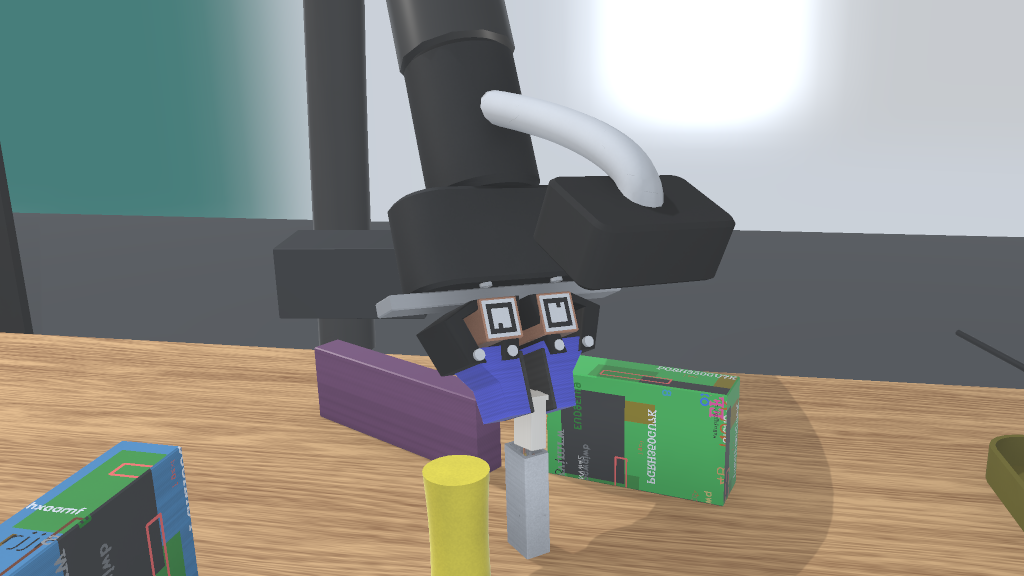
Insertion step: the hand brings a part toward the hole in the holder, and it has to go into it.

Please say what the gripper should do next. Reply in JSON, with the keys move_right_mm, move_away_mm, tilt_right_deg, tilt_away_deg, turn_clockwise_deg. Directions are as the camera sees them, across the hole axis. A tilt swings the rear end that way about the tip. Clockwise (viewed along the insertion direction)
{"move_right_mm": -1.5, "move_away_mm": 1.0, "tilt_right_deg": -1, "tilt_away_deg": -9, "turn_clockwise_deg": 3}
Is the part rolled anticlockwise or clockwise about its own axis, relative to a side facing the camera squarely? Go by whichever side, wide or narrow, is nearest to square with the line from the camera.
anticlockwise
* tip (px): (529, 446)
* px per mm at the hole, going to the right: 2.5
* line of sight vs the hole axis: 64°
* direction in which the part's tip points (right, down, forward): [0.00, 0.99, 0.12]
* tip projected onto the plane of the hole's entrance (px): (529, 448)
